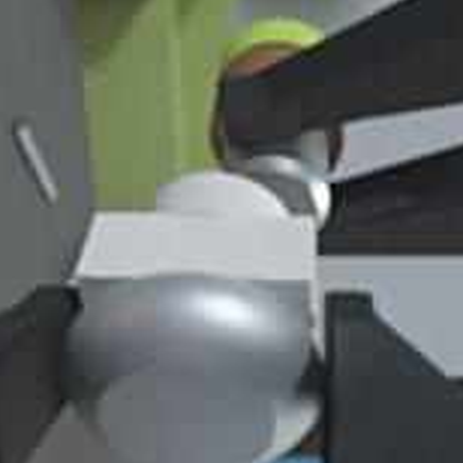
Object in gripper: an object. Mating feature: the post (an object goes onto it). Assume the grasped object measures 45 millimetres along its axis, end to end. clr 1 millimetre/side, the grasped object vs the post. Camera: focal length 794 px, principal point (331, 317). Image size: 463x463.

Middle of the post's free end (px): (271, 210)
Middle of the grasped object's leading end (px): (219, 233)
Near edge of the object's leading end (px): (224, 172)
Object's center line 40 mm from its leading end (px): (191, 398)
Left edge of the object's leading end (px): (144, 223)
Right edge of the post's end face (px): (318, 216)
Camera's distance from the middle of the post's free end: 16.9 cm
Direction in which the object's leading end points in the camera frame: [0.01, -0.71, 0.71]
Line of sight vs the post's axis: 36°
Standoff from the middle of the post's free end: 16 mm
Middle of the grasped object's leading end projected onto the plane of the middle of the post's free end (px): (226, 183)
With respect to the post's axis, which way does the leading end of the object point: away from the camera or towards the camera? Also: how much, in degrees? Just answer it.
Towards, 1°
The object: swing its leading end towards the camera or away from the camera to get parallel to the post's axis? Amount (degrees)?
Away, 1°
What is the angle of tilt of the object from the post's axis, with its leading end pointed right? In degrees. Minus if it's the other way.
1
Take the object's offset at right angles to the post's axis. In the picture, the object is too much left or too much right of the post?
Too much left
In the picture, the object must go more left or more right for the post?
More right
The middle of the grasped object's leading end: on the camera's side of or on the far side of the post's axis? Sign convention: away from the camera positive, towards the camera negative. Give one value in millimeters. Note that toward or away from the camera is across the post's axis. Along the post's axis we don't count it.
-5
